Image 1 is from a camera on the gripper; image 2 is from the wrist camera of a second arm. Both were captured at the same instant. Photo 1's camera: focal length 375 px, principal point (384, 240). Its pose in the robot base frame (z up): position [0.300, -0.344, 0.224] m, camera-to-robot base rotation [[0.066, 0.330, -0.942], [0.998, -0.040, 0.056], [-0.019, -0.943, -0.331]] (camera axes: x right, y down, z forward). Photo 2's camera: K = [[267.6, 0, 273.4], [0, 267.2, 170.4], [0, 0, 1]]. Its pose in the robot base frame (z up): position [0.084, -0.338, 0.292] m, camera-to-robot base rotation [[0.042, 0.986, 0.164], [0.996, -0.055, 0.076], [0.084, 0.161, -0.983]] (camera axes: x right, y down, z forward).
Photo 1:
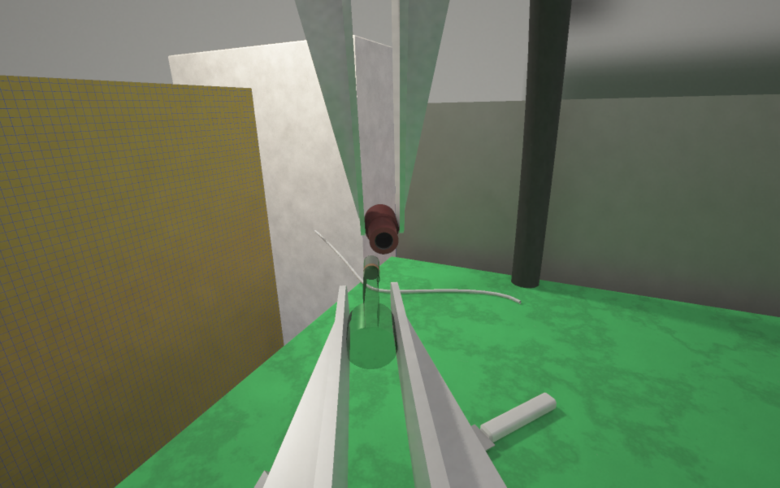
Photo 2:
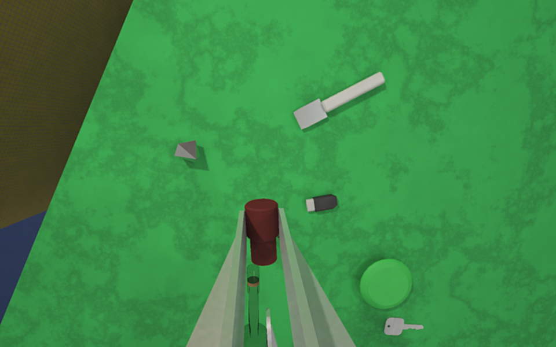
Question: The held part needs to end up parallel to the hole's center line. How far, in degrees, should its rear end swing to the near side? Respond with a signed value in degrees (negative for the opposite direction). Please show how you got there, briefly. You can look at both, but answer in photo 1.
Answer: If it were straight, the held part would be seen about 26° from end-on
It's seen about 27° from end-on
Its rear end leans 27 - 26 = 1° to the far side, so its tip points to the near side
Answer: 1
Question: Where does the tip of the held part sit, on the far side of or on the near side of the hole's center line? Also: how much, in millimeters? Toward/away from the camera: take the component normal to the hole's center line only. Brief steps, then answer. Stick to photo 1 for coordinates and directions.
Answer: Photo 1: tip at (371, 261), hole at (383, 241)
Photo 2: tip at (252, 267), hole at (264, 258)
Let g be the gap along the axis, d the offset away from photo 1's camera, and s the offset to the right in photo 1
s ≈ -6.3 mm
In photo 1 it looks 7.6 mm out along the axis: 0.4 g + 0.92 d + 0.05 s = 7.6
In photo 2 it looks 3.8 mm out along the axis: 0.86 g - 0.52 d + 0.04 s = 3.8
Solving: g = 7.8 mm, d = 5.2 mm
Answer: 5.2 mm to the far side
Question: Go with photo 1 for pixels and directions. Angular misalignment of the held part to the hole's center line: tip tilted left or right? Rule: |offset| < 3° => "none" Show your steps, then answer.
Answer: Tip at (371, 261)
50 mm back along its center line: (371, 340)
If it were straight, that would be at (378, 337)
The difference has a component of 7.2 px left
At about 3.41 px/mm, that's 7.2 / 3.41 = 2.1 mm
Its rear end leans asin(2.1 / 50) = 2° that way, so its tip points right
Answer: none
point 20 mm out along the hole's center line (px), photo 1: (387, 261)
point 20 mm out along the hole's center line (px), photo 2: (265, 294)
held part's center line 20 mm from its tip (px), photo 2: (253, 300)
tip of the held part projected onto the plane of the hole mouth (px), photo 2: (252, 253)
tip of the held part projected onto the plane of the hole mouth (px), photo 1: (370, 253)
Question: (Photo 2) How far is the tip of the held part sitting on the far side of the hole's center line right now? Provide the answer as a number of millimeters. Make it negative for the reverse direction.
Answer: 5.8
